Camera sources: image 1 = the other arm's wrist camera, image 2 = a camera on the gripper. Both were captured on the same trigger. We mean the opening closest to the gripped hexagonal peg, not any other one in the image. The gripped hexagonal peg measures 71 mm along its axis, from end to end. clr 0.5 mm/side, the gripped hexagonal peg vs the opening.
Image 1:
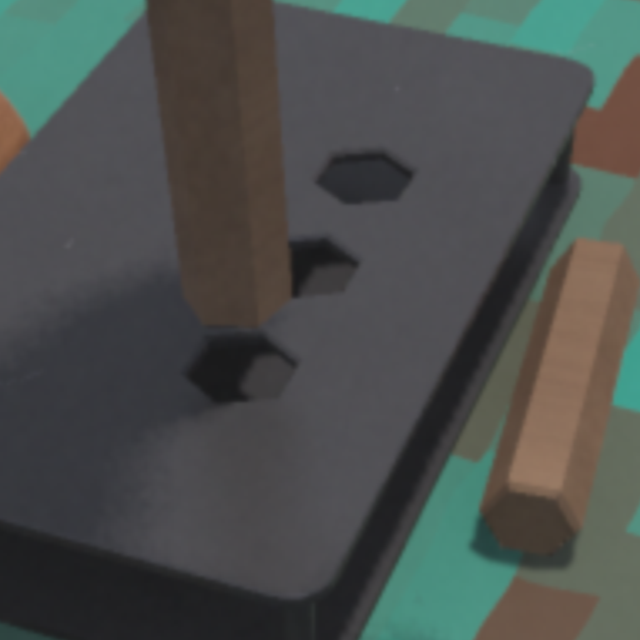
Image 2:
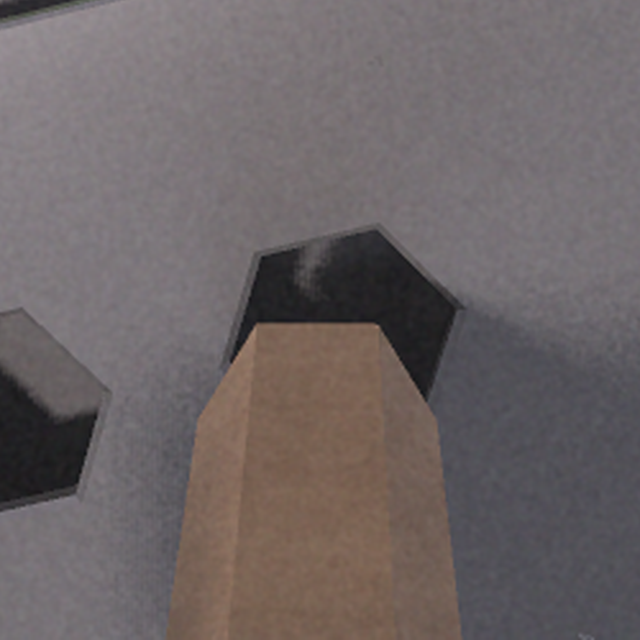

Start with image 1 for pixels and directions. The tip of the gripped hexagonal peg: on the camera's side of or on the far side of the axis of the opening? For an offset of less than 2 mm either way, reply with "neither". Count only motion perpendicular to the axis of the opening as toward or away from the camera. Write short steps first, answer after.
Image 1: tip at (237, 302), opening at (241, 366)
Image 2: tip at (317, 413), opening at (343, 339)
Let g be the gap along the axis, d the offset away from image 1's camera, and s the offset to the right in image 1
s ≈ 0.2 mm
In image 1 it looks 9.9 mm out along the axis: 0.78 g + 0.63 d = 9.9
In image 2 it looks -2.2 mm across the axis (right is positive): -0.8 d - 0.6 s = -2.2
Solving: g = 10.6 mm, d = 2.6 mm
Final answer: Far side
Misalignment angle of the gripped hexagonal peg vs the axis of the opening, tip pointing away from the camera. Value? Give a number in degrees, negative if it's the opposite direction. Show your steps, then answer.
If it were straight, the gripped hexagonal peg would be seen about 53° from end-on
It's seen about 55° from end-on
Its back end leans 55 - 53 = 2° away from the camera, so its tip points towards the camera
Final answer: -2
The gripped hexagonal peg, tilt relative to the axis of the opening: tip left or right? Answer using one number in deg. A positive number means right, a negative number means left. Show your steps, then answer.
Tip at (237, 302)
30 mm back along its center line: (220, 125)
If it were straight, that would be at (225, 129)
The difference has a component of 4.4 px left
At about 6.91 px/mm, that's 4.4 / 6.91 = 0.6 mm
Its back end leans asin(0.6 / 30) = 1° that way, so its tip points right
Final answer: +1
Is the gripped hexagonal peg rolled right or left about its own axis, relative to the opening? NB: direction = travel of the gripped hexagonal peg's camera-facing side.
Left
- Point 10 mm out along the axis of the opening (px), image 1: (237, 315)
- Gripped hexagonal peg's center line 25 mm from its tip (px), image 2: (314, 599)
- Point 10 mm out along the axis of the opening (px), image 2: (345, 391)
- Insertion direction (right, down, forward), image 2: [0.00, -0.23, 0.97]
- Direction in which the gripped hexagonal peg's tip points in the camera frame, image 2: [0.01, -0.26, 0.96]
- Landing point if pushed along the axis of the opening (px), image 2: (316, 356)
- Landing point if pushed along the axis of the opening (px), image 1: (241, 356)
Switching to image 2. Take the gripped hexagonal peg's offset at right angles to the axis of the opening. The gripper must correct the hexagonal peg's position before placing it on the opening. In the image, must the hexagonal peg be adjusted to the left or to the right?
To the right
